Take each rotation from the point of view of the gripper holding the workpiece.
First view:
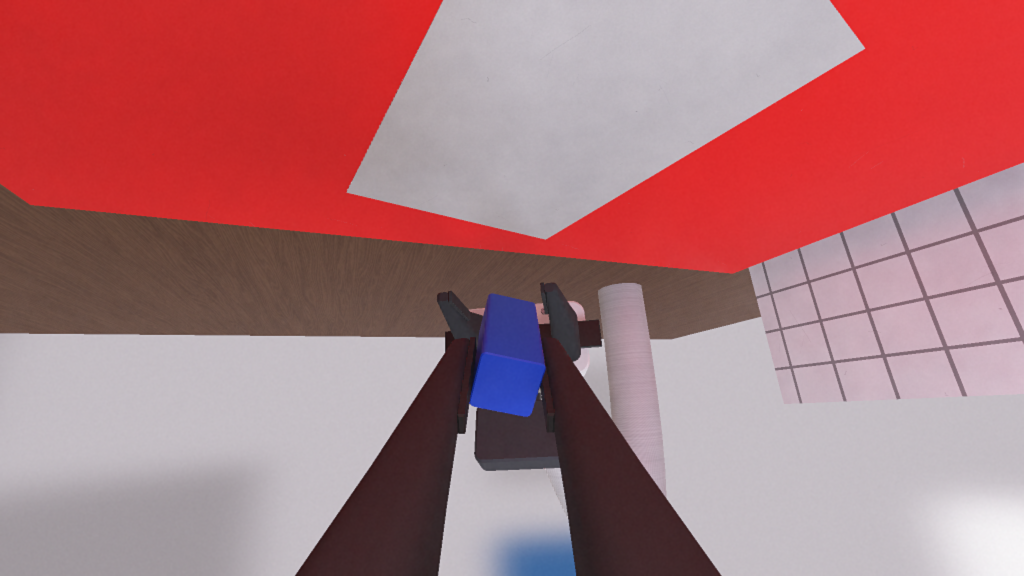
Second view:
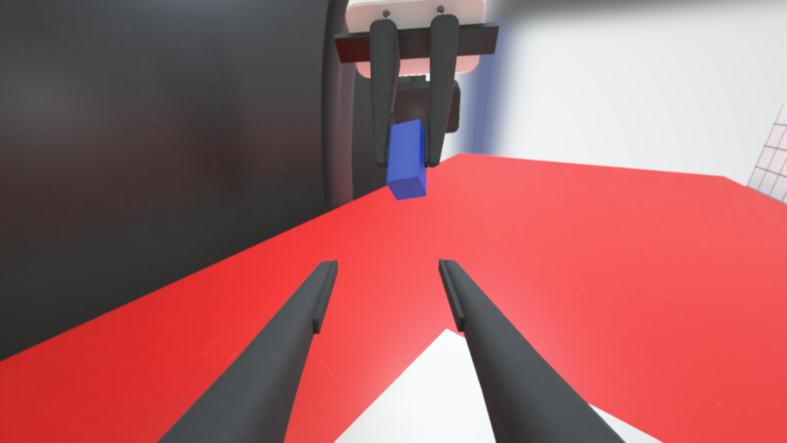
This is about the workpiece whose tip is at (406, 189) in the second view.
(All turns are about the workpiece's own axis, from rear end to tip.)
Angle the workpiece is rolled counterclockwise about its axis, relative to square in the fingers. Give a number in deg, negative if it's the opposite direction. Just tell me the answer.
-14
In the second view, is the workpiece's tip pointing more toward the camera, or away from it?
Toward
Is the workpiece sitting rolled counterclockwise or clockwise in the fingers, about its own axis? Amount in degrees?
Clockwise, 14 degrees
